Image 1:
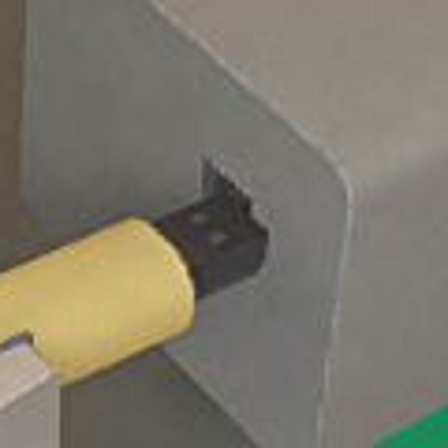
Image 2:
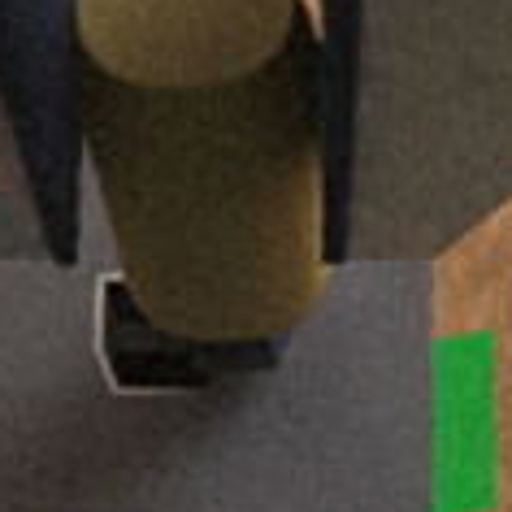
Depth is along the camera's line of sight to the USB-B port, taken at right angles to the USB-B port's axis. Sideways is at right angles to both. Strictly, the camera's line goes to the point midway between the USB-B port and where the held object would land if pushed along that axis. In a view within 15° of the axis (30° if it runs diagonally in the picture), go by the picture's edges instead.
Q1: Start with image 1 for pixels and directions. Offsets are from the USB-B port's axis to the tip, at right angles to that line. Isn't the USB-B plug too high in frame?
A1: No
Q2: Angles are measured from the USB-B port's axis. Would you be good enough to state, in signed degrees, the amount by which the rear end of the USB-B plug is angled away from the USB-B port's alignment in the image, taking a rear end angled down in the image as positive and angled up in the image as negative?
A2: -2°
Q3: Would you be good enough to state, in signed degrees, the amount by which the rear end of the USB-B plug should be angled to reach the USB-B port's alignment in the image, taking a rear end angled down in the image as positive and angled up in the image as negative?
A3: +2°
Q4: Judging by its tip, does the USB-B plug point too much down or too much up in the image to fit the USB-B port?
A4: down
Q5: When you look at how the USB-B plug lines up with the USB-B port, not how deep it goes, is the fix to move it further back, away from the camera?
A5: Yes
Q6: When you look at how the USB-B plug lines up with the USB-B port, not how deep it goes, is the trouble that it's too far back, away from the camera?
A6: No
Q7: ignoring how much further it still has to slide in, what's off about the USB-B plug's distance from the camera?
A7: it's too close
